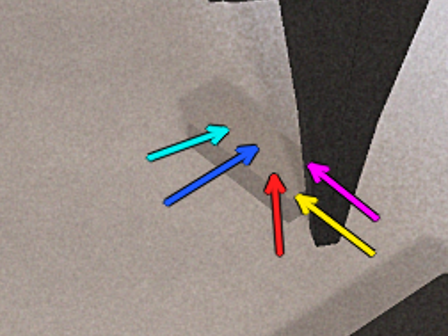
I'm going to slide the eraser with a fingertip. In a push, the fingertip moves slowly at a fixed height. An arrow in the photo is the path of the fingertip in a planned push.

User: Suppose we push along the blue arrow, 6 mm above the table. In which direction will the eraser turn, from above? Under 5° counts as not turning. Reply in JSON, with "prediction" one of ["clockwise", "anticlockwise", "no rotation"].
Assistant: {"prediction": "clockwise"}
